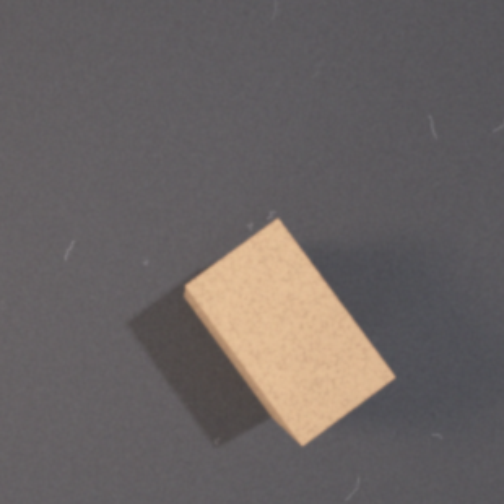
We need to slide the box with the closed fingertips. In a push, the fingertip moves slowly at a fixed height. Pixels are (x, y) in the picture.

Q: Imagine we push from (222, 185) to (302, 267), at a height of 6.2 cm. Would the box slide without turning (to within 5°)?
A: No.
